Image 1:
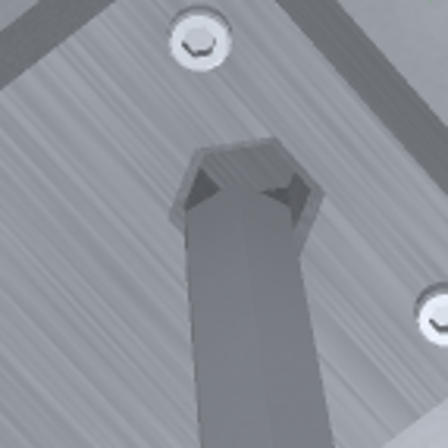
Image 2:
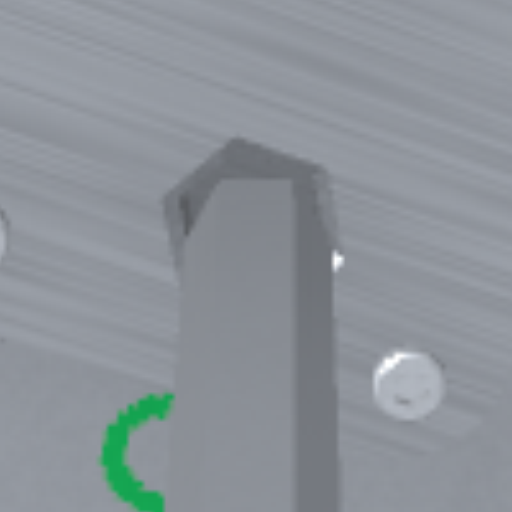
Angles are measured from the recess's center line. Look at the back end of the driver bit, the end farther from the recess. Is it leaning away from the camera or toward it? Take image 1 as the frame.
Toward it

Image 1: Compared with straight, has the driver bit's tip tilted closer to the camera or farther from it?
Farther from the camera.

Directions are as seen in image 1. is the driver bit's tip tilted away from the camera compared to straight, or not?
yes

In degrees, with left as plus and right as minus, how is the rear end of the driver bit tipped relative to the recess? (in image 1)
-4°

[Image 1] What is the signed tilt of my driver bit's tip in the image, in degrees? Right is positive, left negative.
-4°

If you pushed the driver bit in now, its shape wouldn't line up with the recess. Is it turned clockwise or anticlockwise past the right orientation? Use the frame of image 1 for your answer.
It's turned anticlockwise past it.

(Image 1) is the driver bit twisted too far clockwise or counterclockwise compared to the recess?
counterclockwise
